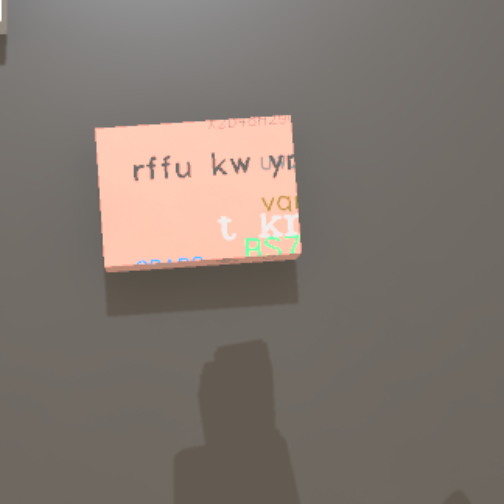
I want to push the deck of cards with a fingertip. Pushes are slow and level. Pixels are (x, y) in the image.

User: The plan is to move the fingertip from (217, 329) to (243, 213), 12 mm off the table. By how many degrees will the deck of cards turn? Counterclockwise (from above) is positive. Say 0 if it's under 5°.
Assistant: 25
